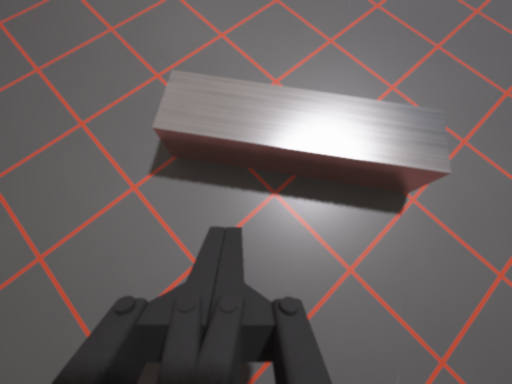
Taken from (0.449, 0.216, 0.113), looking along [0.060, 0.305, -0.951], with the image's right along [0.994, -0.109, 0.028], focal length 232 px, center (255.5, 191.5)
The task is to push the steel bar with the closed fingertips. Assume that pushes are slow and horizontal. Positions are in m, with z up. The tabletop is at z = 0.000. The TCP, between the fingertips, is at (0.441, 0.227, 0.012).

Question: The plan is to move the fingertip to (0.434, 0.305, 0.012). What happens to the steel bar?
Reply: It slides, and turns clockwise by about 30° (seen from above).
